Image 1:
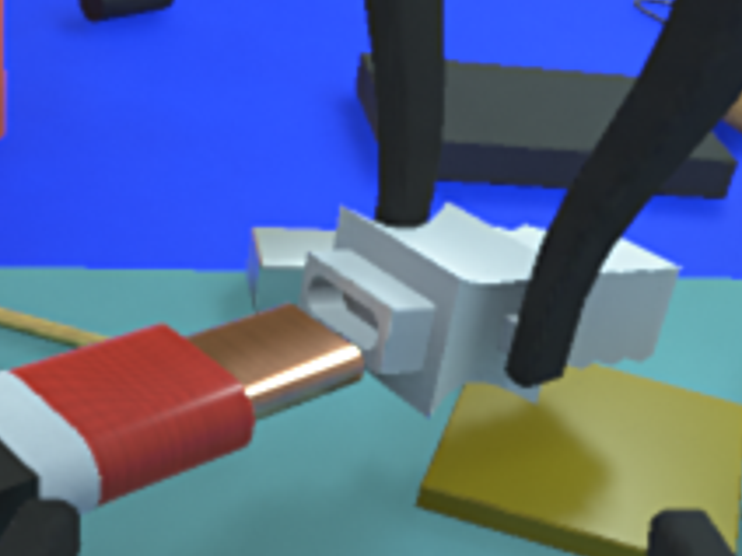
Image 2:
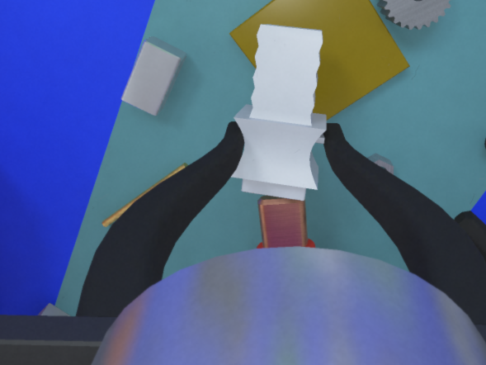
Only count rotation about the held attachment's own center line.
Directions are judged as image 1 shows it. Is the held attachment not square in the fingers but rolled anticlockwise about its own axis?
Yes
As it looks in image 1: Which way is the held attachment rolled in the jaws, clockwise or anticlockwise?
Anticlockwise
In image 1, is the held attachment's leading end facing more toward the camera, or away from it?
Toward
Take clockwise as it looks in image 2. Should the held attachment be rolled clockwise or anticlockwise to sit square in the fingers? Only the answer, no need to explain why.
Anticlockwise
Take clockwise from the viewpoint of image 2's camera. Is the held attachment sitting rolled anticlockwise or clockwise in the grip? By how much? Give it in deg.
Clockwise, 6°
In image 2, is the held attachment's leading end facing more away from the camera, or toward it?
Away
